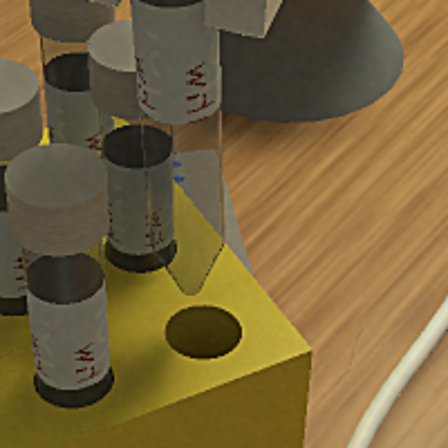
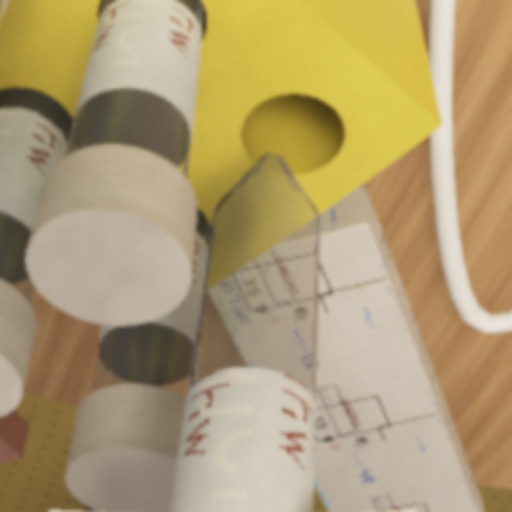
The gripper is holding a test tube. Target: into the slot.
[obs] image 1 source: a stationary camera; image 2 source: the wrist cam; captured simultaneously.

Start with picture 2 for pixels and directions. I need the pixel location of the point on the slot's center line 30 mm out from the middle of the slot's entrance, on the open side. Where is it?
[296, 265]
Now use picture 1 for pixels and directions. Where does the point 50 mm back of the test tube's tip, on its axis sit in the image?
[179, 89]
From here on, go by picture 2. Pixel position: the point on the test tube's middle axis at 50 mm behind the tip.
[249, 422]
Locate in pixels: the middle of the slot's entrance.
[293, 135]
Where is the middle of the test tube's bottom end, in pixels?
[271, 162]
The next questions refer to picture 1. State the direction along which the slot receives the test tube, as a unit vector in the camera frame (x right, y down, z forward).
[-0.02, 0.65, 0.76]
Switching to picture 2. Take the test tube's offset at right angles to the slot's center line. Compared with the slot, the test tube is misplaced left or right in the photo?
Left
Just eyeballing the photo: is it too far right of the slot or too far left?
It's too far left.
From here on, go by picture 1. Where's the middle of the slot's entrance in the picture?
[203, 331]
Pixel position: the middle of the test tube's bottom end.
[190, 290]
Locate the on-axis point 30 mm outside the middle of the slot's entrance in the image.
[204, 224]
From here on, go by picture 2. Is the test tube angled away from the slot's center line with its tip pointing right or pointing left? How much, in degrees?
right, 3°
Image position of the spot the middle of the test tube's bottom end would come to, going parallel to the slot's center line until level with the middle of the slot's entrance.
[271, 125]
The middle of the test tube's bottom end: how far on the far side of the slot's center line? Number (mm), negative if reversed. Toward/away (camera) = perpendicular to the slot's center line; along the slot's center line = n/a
-2.2
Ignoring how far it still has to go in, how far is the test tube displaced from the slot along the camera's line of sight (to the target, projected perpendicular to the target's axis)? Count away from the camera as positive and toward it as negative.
-2.2 mm
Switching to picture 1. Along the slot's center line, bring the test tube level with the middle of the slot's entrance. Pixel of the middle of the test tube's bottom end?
[190, 322]
